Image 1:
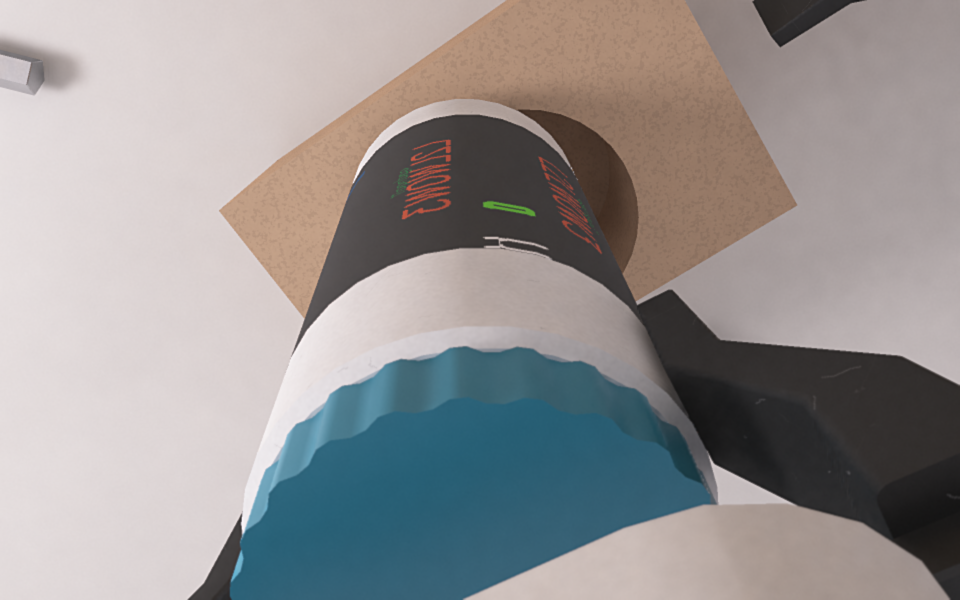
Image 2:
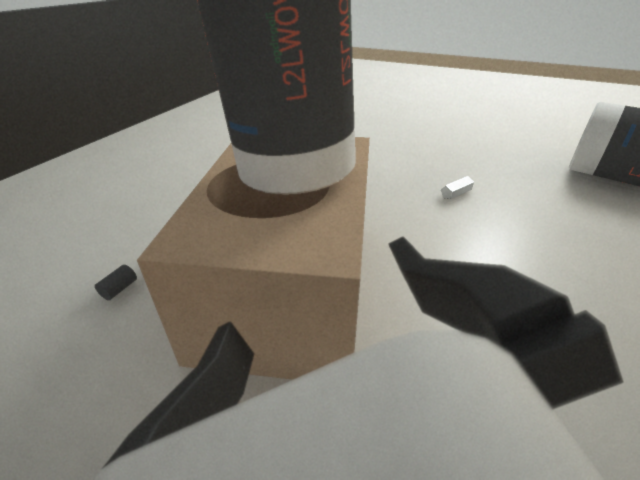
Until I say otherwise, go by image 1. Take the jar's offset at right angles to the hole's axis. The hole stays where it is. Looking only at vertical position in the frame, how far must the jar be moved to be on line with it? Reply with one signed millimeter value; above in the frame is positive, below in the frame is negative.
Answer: -5 mm

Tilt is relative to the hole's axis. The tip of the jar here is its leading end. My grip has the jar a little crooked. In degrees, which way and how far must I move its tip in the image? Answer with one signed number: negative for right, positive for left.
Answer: -2°

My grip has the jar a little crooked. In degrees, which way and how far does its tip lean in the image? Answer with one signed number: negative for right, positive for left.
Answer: 2°

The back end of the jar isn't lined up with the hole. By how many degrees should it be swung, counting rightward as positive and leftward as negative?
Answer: -2°

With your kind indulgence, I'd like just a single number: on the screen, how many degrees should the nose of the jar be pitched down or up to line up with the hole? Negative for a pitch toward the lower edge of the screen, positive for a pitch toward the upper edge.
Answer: -4°

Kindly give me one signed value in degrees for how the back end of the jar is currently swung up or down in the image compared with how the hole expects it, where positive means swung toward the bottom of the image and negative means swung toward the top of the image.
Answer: +4°

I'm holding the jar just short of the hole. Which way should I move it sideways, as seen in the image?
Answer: Right.
